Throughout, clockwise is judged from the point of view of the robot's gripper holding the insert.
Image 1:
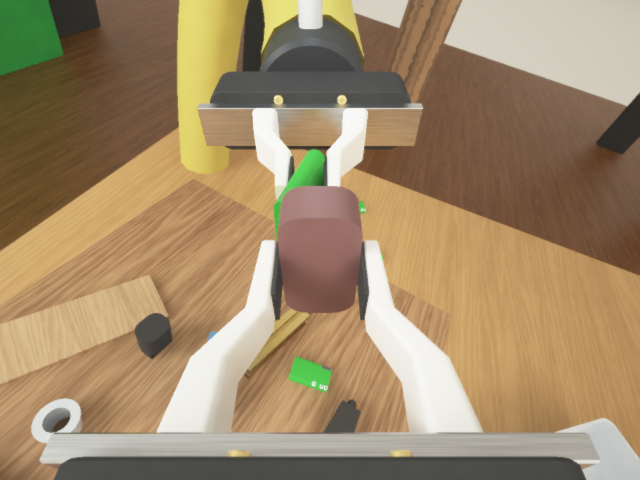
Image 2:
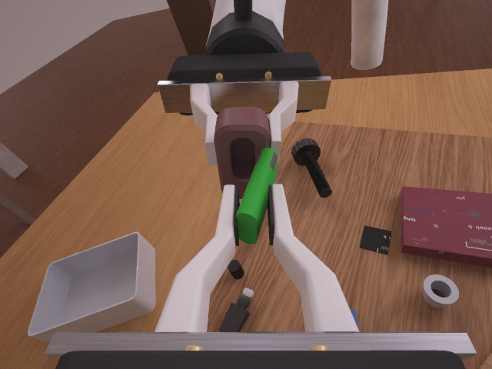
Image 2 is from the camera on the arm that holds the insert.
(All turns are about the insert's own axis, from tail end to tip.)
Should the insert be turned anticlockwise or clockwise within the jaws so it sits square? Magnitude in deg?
0°
